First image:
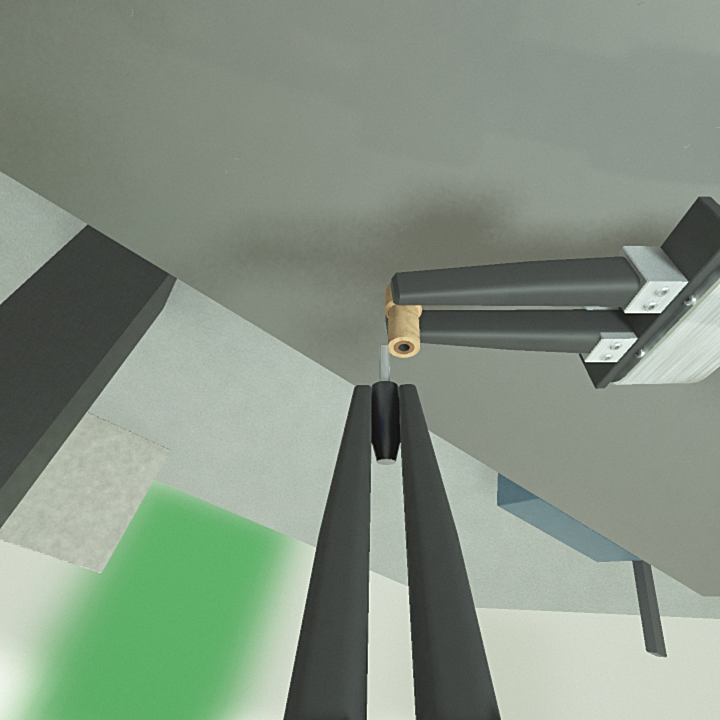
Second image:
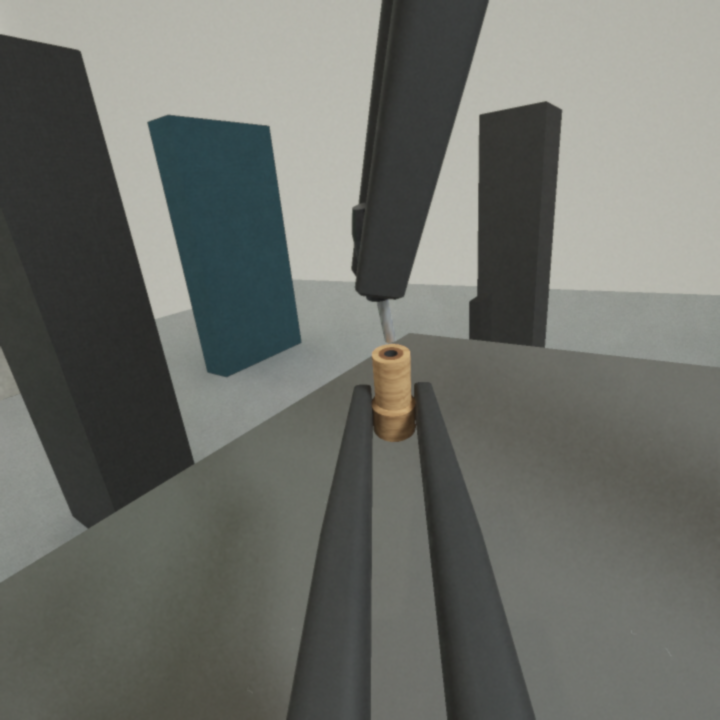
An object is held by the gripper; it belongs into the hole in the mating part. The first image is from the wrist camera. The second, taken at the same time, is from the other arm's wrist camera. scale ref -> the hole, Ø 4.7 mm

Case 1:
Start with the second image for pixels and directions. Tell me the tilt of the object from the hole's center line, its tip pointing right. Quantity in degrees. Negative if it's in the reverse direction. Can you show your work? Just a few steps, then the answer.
Tip at (390, 341)
30 mm back along its center line: (373, 259)
If it were straight, that would be at (386, 256)
The difference has a component of 12.8 px left
At about 3.24 px/mm, that's 12.8 / 3.24 = 4.0 mm
Its back end leans asin(4.0 / 30) = 8° that way, so its tip points right
So: +8

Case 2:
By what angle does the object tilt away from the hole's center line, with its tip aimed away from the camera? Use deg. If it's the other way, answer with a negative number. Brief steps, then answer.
Tip at (390, 341)
30 mm back along its center line: (373, 259)
If it were straight, that would be at (386, 256)
The difference has a component of 1.4 px towards the camera
At about 1.02 px/mm, that's 1.4 / 1.02 = 1.4 mm
Its back end leans asin(1.4 / 30) = 3° that way, so its tip points away from the camera
So: +3

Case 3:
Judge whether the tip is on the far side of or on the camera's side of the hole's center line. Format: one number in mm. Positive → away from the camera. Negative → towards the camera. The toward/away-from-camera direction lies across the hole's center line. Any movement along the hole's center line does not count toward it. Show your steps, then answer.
The second image: tip at (390, 341), hole at (390, 353)
The first image: tip at (384, 346), hole at (403, 347)
Let g be the gap along the axis, d the offset away from the second image's camera, and s the offset to the right in the second image
s ≈ 0.1 mm
In the second image it looks 4.3 mm out along the axis: 0.86 g + 0.51 d = 4.3
In the first image it looks -7.8 mm across the axis (right is positive): -0.99 d + 0.16 s = -7.8
Solving: g = 0.3 mm, d = 7.9 mm
So: +7.9
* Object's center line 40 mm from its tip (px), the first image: (385, 443)
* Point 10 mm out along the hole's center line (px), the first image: (404, 367)
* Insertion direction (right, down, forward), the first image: [0.05, -0.78, 0.62]
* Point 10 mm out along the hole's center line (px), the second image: (389, 326)
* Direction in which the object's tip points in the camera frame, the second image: [0.21, 0.81, 0.54]
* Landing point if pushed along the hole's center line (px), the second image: (390, 341)
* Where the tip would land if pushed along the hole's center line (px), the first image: (384, 345)

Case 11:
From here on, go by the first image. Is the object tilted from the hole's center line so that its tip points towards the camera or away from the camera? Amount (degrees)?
Towards, 8 degrees

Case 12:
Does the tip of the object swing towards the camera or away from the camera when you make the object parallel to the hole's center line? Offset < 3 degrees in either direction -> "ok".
Away

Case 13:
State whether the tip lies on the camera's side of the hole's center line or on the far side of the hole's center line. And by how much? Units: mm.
Camera's side, 1.1 mm

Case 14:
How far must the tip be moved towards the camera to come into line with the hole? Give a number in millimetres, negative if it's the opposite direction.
-1.1
